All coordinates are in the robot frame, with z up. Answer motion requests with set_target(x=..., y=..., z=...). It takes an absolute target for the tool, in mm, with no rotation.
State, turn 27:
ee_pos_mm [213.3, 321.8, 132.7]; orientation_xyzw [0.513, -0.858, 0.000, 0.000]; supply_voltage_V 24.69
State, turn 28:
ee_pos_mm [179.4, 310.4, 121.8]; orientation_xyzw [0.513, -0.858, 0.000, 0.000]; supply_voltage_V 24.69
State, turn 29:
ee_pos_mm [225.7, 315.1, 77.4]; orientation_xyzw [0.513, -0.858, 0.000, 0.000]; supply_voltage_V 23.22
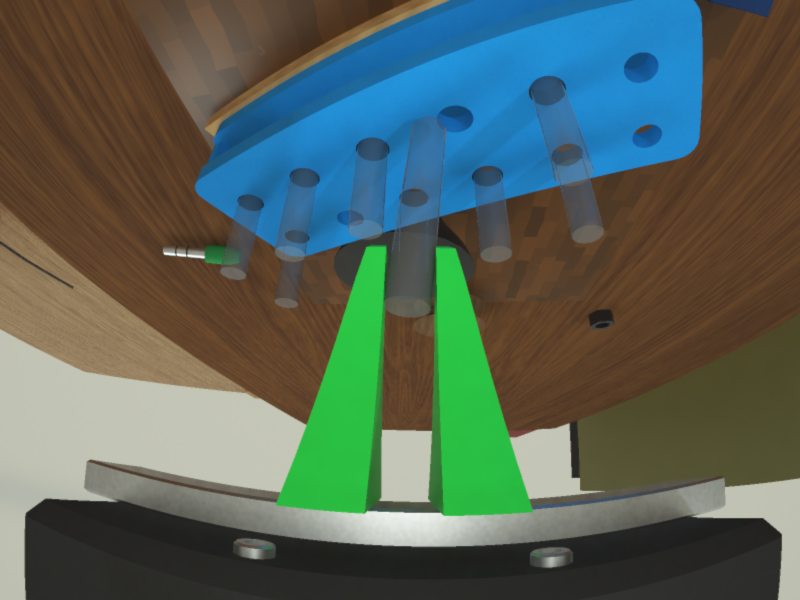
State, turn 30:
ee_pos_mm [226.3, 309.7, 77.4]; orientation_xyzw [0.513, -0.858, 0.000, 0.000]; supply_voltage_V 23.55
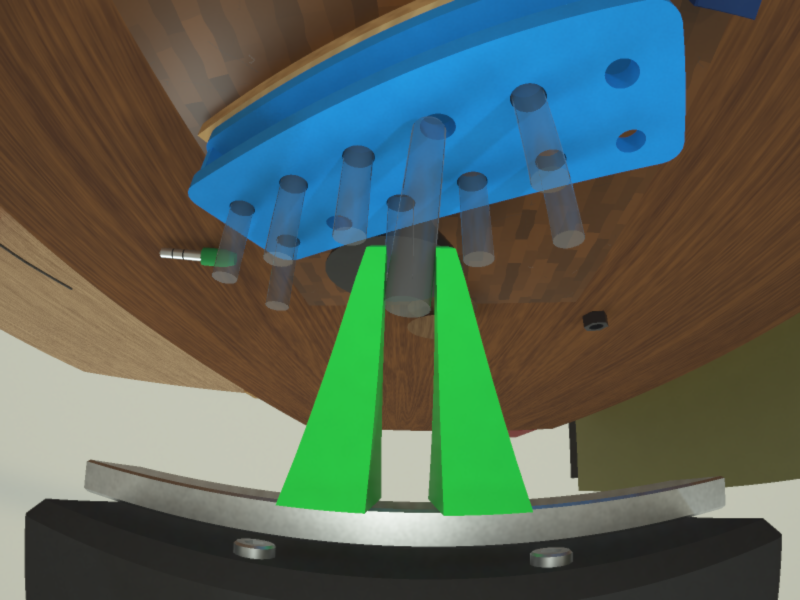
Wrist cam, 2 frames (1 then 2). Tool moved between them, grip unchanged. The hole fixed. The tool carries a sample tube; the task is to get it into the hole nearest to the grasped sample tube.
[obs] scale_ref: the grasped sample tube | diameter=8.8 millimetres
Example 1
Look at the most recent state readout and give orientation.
[0.513, -0.858, 0.000, 0.000]

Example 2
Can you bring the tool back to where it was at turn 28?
set_target(x=179.4, y=310.4, z=121.8)
